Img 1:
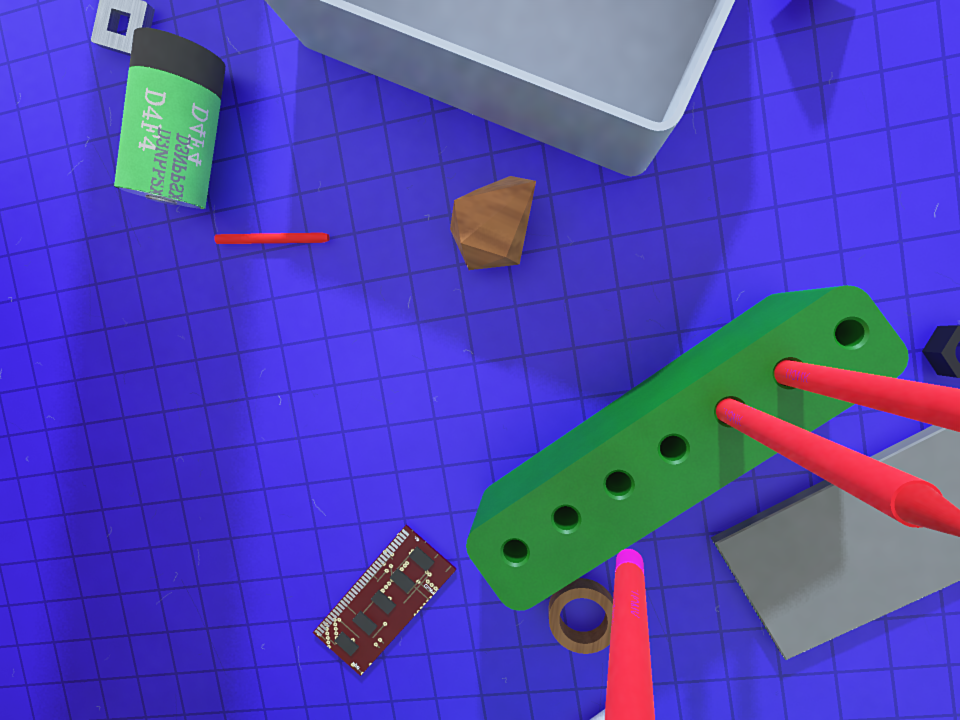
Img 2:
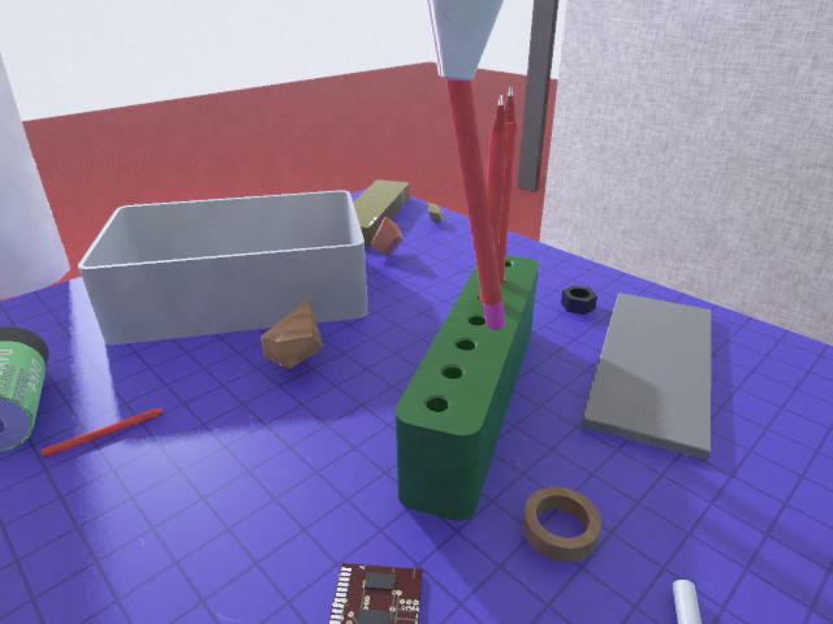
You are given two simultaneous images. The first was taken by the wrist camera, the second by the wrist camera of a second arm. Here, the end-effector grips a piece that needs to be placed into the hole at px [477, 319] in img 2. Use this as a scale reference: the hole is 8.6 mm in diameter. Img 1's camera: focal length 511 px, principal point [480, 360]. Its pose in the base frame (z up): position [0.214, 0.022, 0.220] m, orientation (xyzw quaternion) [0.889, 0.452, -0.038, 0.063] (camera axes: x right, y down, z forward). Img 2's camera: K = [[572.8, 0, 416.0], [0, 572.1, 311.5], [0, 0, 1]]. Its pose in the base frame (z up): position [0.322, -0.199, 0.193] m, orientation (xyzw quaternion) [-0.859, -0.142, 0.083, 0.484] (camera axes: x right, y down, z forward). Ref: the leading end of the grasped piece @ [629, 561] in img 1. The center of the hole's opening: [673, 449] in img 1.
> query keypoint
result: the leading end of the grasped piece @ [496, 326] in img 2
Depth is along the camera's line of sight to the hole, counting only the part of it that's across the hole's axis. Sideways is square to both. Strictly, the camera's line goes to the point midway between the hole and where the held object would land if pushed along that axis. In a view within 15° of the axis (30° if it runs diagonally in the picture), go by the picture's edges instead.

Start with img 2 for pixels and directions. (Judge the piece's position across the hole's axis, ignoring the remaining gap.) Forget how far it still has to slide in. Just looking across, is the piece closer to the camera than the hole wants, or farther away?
closer
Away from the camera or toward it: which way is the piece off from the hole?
toward
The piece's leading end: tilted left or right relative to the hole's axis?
right
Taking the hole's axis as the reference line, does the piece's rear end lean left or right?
left
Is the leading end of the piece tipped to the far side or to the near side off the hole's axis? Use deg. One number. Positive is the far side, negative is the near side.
1.6
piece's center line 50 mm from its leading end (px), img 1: [629, 642]
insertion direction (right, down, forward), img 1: [0.12, -0.08, 0.99]
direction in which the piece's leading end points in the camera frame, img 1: [0.28, 0.03, 0.96]
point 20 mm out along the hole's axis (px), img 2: [479, 283]
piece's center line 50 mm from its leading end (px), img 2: [479, 214]
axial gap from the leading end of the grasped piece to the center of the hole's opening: 18 mm
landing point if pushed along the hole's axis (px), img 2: [493, 362]
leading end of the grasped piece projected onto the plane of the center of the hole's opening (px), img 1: [620, 535]
